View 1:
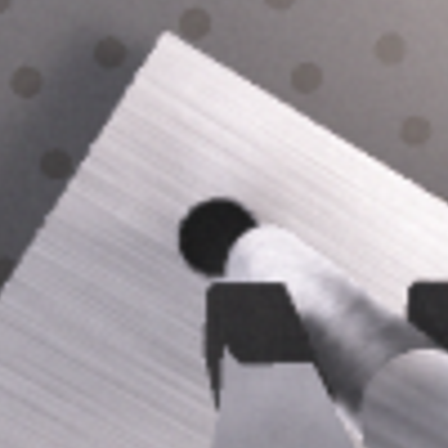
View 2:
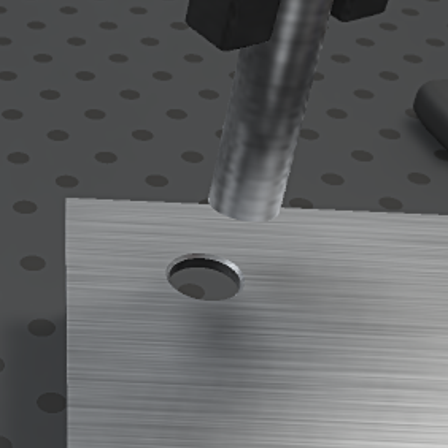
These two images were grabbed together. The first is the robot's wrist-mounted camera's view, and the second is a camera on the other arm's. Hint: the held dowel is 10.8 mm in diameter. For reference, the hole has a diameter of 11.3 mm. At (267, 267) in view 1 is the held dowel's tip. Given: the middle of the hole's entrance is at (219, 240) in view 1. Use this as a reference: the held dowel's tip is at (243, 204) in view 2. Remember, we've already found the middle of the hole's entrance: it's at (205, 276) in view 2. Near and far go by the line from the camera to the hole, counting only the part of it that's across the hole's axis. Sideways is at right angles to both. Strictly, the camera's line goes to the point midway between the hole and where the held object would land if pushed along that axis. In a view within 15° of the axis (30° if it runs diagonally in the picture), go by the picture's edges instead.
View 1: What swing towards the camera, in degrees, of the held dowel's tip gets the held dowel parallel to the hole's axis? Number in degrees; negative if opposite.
1

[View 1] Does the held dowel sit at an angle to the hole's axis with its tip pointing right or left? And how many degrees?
Left, 7 degrees

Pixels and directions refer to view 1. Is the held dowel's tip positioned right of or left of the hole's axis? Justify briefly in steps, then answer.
Tip at (267, 267), hole at (219, 240)
Gap along the axis ≈ 11.9 mm
Pushed straight in, it lands at (254, 241)
Its miss has a component of 32.0 px right
Scale that way ≈ 7.23 px/mm
Offset = 32.0 / 7.23 = 4.4 mm
Answer: Right

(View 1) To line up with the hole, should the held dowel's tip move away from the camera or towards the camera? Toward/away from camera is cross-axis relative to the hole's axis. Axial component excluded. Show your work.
View 1: tip at (267, 267), hole at (219, 240)
View 2: tip at (243, 204), hole at (205, 276)
Let g be the gap along the axis, d the offset away from view 1's camera, and s the offset to the right in view 1
s ≈ 4.4 mm
In view 1 it looks 5.4 mm out along the axis: 0.3 g + 0.95 d - 0.04 s = 5.4
In view 2 it looks 11.6 mm out along the axis: 0.81 g - 0.22 d + 0.54 s = 11.6
Solving: g = 12.0 mm, d = 2.1 mm
Answer: Towards
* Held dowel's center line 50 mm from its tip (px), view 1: (420, 411)
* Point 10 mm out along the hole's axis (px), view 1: (227, 262)
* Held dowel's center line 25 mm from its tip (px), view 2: (281, 41)
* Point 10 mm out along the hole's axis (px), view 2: (215, 223)
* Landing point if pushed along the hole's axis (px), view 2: (230, 268)

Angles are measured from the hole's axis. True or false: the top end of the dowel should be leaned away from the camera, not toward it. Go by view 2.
False

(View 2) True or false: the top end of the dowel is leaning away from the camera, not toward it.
True

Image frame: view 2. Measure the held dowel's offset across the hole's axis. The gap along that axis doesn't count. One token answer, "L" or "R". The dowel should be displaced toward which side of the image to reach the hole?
L

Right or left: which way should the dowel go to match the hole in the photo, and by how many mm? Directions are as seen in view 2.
Left, 3.6 mm
